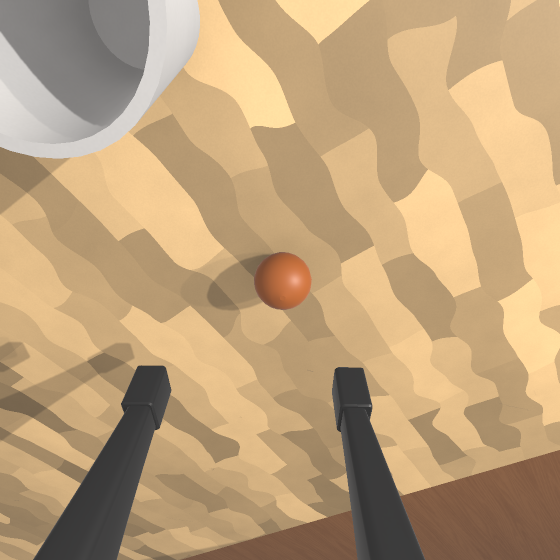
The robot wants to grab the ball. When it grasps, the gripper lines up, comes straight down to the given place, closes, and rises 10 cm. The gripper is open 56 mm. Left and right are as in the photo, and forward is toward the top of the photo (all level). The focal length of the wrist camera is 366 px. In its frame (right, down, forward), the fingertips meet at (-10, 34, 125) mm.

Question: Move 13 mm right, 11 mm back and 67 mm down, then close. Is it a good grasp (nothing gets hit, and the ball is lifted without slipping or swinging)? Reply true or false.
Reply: false

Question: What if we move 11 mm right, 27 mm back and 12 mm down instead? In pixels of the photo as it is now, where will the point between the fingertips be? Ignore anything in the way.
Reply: (282, 401)

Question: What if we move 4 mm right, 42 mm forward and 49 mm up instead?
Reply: (242, 438)

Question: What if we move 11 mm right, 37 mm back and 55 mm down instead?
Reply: (283, 346)

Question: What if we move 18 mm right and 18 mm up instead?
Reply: (307, 427)

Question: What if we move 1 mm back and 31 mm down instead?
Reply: (256, 322)

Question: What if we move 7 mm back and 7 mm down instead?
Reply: (253, 377)

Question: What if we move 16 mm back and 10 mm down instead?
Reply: (254, 387)
